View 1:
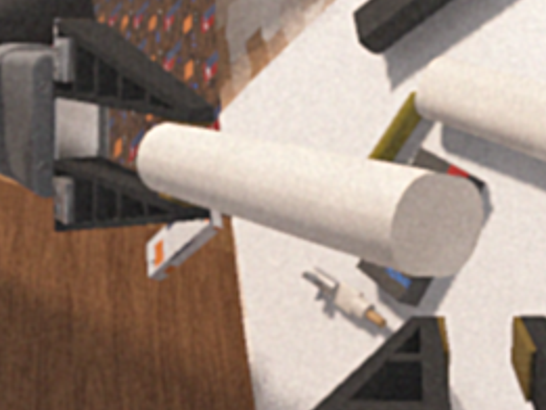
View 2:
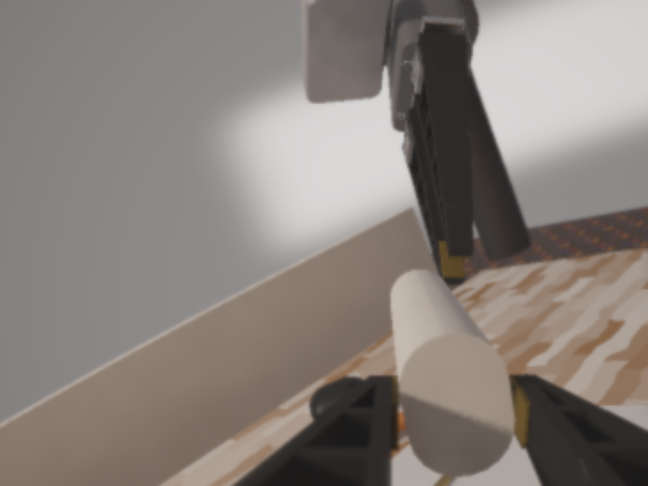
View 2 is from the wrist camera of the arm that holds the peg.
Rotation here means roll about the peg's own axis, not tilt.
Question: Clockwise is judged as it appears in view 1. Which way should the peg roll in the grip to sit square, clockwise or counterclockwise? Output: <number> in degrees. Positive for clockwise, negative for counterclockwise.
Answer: -11
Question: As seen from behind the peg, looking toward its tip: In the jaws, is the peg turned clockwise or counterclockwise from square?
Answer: counterclockwise
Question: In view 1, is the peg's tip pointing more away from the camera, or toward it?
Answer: toward
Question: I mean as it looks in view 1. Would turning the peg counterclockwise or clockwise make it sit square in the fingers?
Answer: counterclockwise
